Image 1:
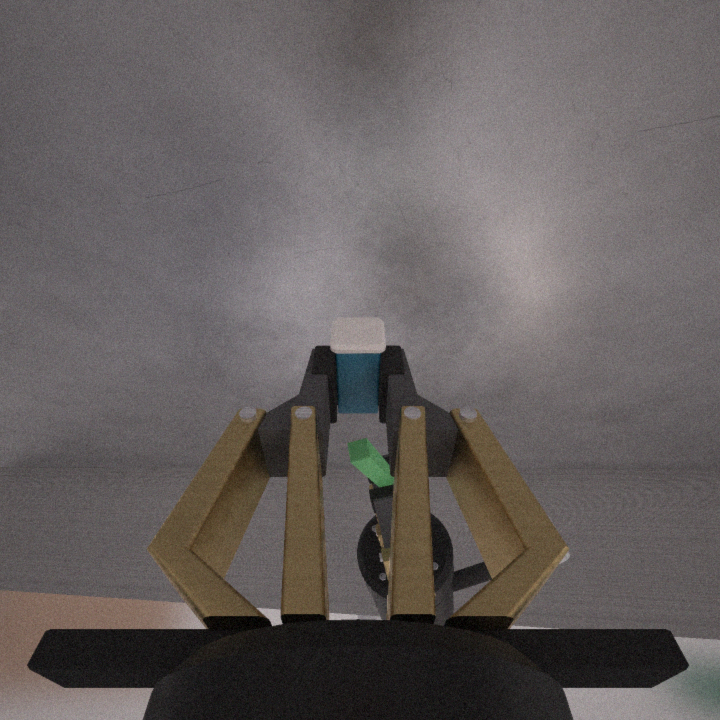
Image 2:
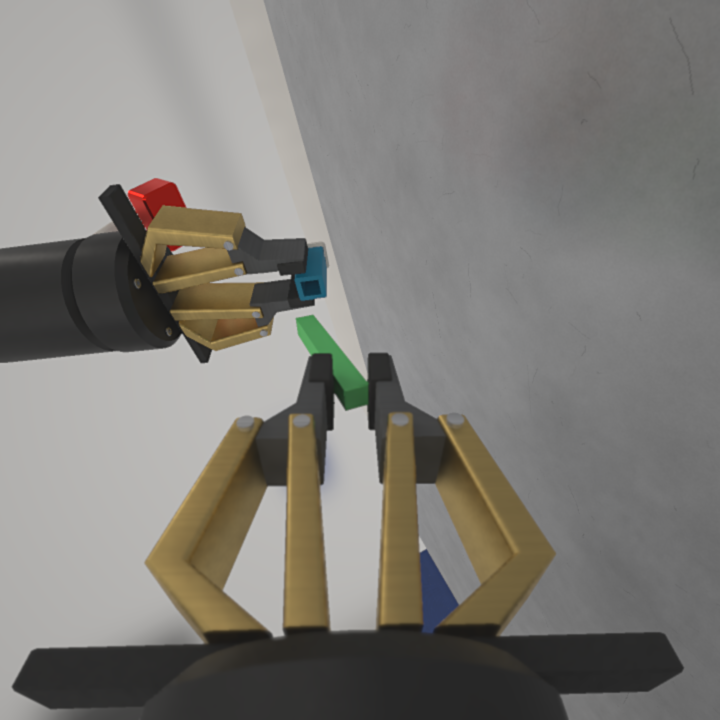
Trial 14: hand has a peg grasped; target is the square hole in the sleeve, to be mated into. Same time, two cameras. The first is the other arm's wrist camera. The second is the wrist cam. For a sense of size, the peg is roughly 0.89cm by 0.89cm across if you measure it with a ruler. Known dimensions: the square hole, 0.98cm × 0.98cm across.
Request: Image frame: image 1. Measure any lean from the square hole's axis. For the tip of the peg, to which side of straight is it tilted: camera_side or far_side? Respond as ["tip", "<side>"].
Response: ["tip", "camera_side"]
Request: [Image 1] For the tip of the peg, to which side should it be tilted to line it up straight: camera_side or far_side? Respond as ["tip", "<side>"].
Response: ["tip", "far_side"]
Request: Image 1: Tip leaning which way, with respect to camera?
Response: Toward the camera.
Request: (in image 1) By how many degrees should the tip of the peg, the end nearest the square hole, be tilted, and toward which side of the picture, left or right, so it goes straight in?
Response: 15° to the right
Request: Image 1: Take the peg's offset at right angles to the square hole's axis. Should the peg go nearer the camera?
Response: No
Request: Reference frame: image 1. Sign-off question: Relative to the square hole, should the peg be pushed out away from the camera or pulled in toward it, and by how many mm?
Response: Out away from the camera, 2.0 mm
